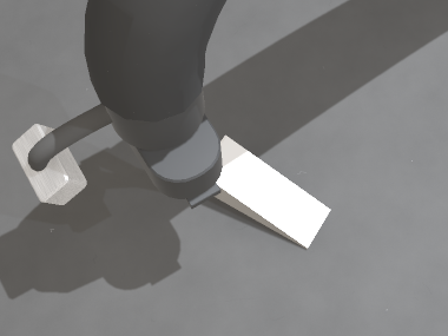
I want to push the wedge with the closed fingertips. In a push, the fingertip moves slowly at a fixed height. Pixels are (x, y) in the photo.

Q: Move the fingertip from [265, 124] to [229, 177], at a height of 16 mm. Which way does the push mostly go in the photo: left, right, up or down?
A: down

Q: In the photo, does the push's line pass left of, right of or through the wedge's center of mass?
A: Left of it

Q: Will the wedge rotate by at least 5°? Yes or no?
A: Yes
